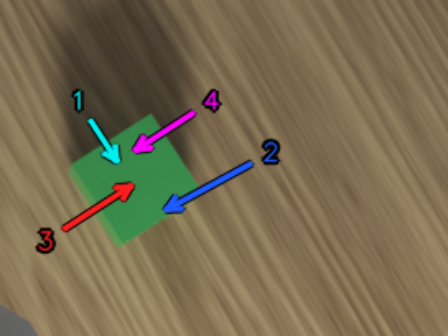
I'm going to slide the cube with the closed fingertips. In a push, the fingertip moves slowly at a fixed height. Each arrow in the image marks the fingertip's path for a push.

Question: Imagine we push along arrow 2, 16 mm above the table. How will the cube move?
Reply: It slides, and turns clockwise by about 30° (seen from above).
